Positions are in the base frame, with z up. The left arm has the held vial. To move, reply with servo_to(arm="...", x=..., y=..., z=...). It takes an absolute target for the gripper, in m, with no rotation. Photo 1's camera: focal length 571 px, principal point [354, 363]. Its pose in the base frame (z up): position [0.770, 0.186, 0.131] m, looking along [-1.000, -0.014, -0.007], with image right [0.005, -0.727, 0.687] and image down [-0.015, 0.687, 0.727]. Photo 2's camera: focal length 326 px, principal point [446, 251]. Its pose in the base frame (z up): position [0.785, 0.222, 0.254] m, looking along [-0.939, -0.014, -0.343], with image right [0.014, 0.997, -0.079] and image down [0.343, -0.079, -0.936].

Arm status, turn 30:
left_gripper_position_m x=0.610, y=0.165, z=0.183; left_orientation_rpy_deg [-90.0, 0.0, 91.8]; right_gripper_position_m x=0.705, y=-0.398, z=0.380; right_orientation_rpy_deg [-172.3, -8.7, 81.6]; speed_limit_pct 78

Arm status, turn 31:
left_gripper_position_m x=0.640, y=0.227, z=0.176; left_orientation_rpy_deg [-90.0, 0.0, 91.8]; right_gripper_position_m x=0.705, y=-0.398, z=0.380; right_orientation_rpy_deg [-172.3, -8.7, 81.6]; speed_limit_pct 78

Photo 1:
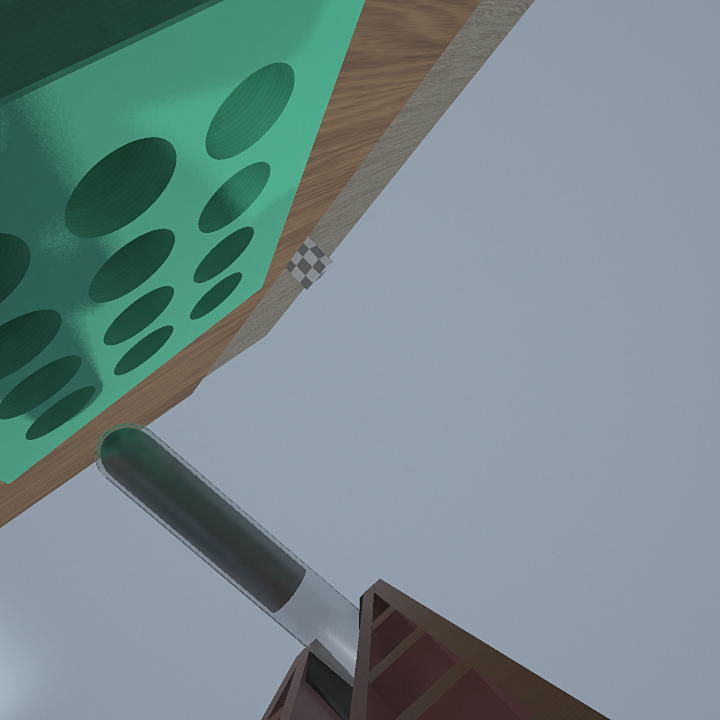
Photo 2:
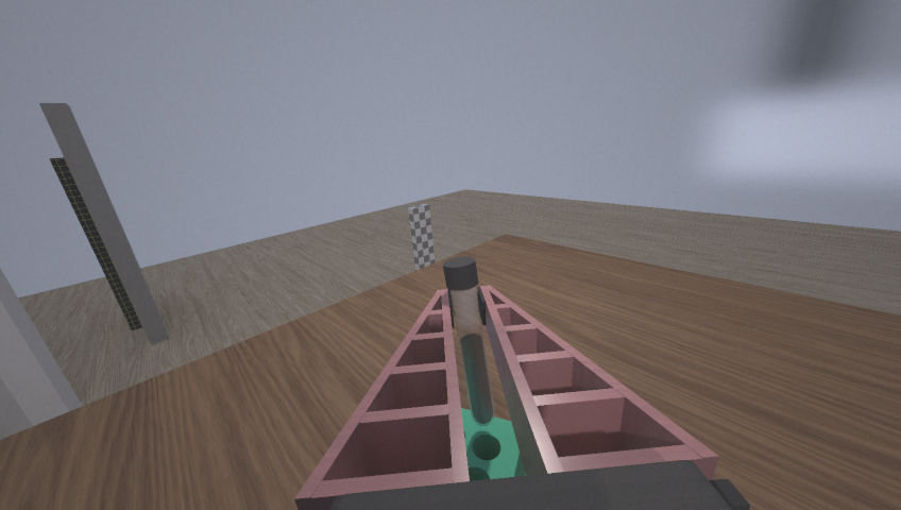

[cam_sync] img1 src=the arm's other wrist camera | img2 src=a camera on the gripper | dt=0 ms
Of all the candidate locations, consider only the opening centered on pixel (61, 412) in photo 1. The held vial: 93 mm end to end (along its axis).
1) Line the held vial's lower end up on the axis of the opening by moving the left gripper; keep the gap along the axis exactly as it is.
servo_to(arm="left", x=0.649, y=0.227, z=0.176)
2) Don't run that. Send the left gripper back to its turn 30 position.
servo_to(arm="left", x=0.610, y=0.165, z=0.183)
